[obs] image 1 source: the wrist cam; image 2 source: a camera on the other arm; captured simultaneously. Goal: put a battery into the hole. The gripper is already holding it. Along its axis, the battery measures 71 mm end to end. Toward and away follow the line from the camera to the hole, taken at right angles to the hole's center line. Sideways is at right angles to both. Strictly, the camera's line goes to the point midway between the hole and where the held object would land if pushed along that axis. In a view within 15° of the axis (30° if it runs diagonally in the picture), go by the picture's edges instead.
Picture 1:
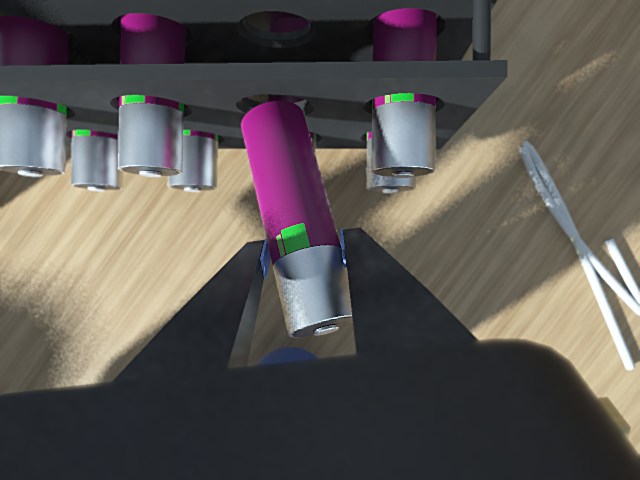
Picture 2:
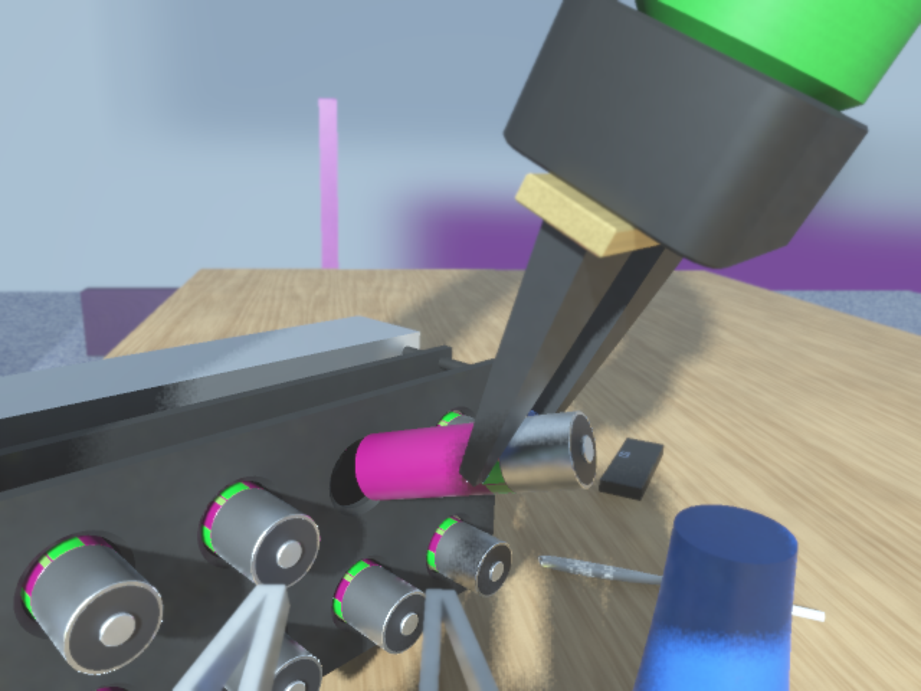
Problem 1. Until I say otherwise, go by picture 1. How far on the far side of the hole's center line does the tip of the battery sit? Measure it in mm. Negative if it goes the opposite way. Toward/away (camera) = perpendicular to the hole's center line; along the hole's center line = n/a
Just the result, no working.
-5.4
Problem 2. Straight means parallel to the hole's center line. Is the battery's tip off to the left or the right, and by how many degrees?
The left, 13°
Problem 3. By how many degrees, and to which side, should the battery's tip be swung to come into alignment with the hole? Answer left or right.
13 degrees, right
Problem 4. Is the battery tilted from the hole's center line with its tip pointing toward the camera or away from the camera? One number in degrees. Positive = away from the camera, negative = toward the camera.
+20
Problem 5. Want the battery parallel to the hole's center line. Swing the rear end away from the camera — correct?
yes
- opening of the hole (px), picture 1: (275, 107)
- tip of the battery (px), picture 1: (272, 120)
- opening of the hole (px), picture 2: (362, 476)
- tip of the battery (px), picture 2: (374, 466)
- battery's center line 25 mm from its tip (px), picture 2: (442, 461)
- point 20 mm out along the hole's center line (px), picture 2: (404, 497)
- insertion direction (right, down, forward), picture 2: [-0.73, -0.20, 0.65]
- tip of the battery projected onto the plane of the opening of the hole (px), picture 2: (362, 461)
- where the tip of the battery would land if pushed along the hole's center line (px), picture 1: (272, 102)
